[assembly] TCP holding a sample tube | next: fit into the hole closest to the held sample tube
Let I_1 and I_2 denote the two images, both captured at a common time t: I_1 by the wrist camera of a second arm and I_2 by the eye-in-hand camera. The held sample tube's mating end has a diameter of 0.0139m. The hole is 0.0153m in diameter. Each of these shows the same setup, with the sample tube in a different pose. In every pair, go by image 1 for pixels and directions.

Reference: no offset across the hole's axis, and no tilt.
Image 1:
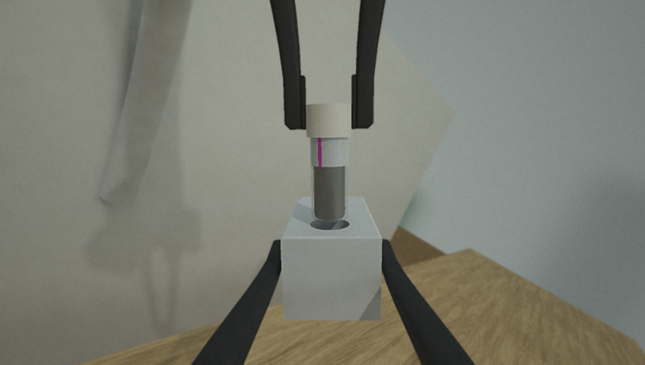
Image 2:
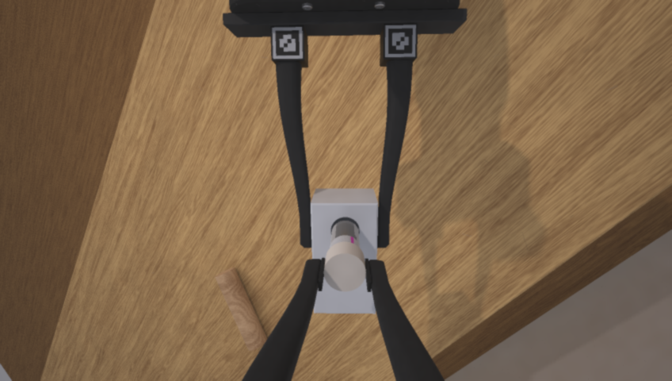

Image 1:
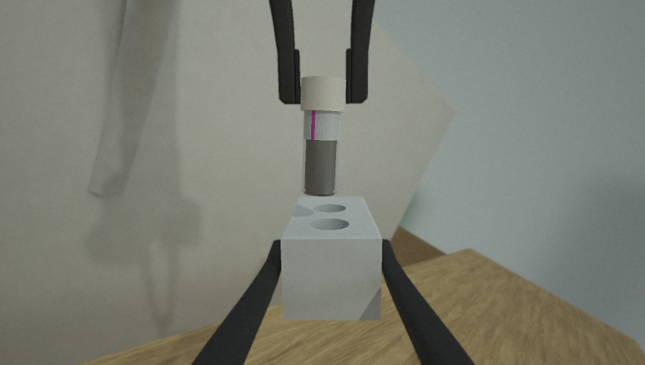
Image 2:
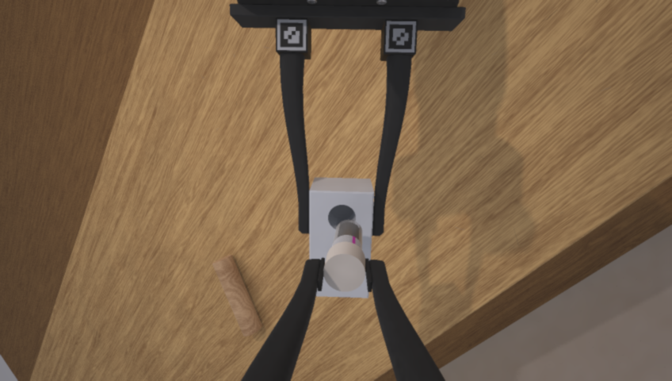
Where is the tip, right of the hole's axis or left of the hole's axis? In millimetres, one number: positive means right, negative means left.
-3.9
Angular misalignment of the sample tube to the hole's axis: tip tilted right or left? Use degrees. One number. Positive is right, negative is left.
-3.0
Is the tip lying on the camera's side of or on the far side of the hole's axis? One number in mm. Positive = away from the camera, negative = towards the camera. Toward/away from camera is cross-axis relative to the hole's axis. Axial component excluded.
3.1
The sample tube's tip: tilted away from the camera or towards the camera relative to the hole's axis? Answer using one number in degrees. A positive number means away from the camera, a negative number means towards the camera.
0.1

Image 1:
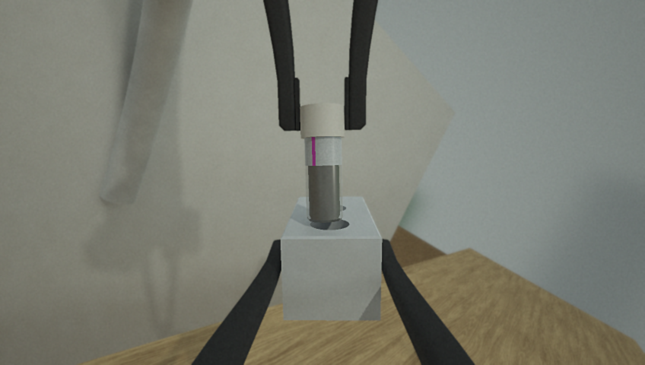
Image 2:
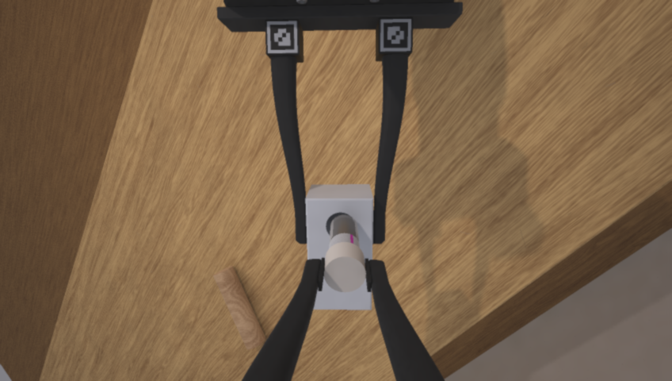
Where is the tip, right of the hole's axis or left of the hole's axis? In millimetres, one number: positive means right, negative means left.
-1.9
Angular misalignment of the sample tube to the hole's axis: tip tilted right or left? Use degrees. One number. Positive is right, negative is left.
0.8
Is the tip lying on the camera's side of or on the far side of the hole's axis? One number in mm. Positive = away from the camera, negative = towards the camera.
-0.8
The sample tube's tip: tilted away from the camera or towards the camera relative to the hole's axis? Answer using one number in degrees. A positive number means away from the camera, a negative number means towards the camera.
-6.0

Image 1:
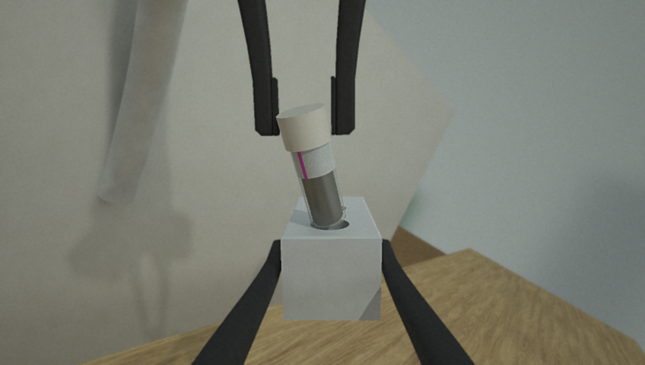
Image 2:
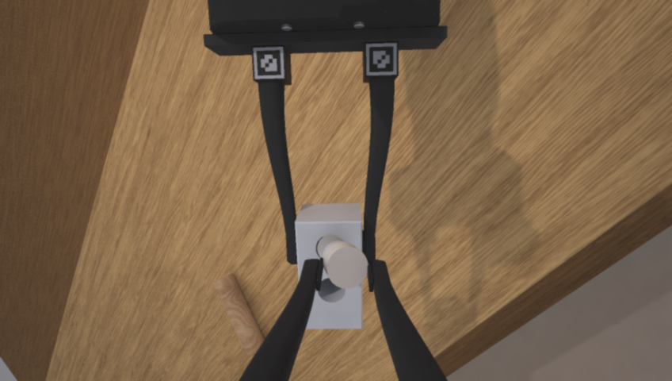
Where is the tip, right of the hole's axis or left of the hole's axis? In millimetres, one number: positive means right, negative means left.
-0.3
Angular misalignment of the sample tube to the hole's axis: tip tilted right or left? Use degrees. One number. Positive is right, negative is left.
12.3
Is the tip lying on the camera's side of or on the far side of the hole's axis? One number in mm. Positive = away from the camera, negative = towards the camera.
-1.6
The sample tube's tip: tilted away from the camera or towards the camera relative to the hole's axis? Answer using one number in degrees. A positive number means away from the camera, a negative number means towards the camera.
13.6

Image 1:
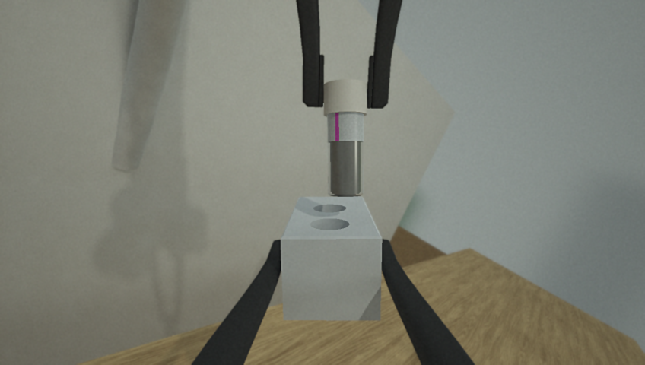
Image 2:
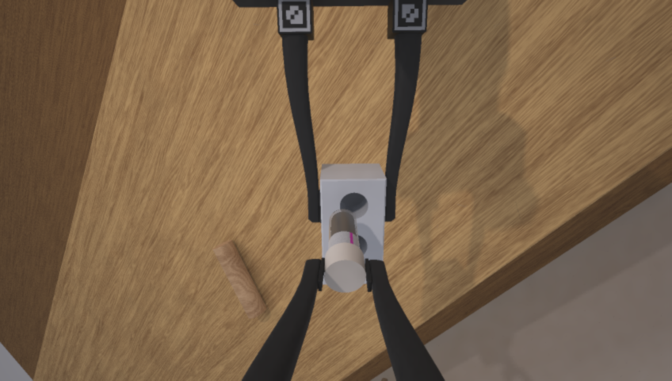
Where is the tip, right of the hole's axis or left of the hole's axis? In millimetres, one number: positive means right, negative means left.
6.2
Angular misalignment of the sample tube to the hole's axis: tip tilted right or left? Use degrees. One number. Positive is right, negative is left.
0.0
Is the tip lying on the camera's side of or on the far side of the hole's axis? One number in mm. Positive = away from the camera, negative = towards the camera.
3.3
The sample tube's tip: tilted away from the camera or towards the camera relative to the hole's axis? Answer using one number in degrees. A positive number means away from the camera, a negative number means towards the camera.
-7.1

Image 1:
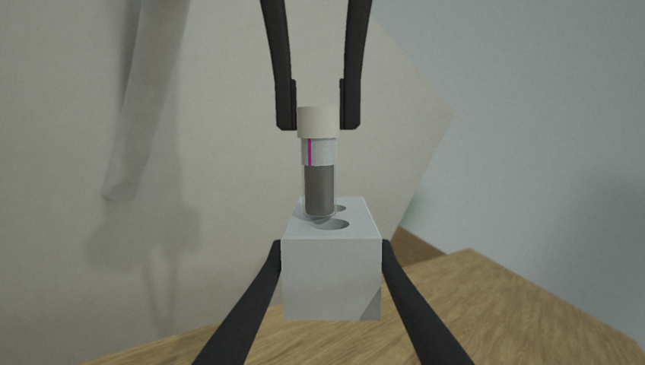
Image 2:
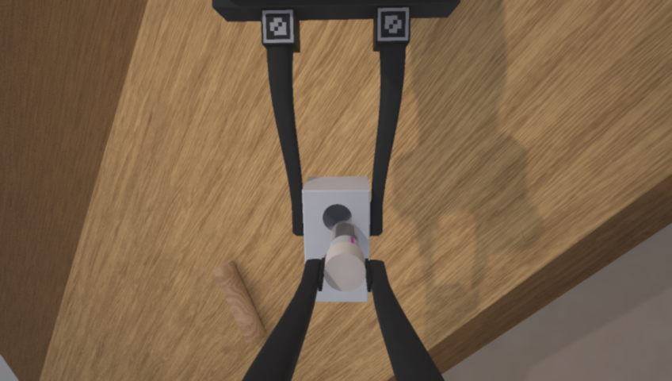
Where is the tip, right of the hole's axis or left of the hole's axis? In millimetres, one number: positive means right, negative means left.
-3.9
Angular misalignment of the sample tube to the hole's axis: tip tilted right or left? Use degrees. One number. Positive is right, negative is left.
0.1
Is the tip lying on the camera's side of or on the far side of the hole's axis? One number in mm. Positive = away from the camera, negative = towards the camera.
7.2
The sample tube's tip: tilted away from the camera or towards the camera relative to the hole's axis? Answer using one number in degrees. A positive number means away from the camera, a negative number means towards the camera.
0.8
